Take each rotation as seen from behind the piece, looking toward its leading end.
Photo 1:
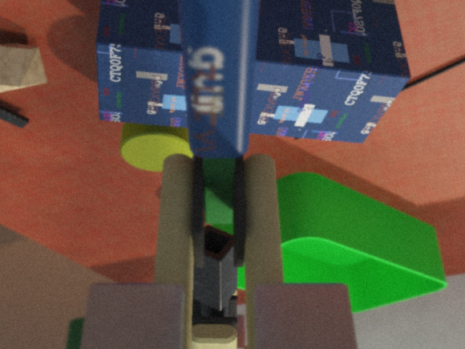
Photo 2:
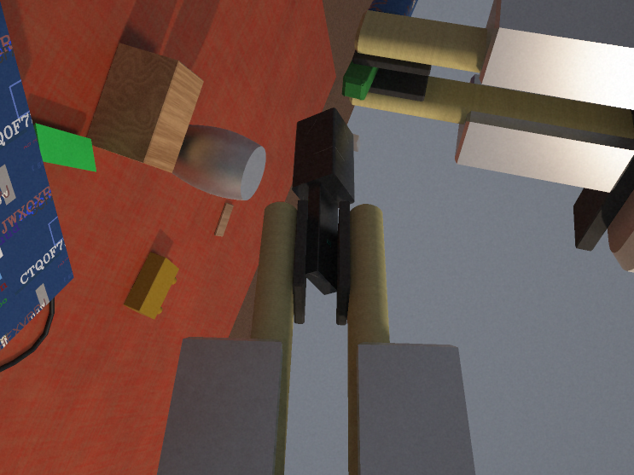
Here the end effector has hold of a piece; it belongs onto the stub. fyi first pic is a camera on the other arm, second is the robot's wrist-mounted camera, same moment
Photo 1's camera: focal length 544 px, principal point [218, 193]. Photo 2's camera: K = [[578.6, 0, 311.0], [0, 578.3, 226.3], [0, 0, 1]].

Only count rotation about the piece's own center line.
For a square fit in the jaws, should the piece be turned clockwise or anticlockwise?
clockwise
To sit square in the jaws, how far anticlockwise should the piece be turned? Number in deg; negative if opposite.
-29
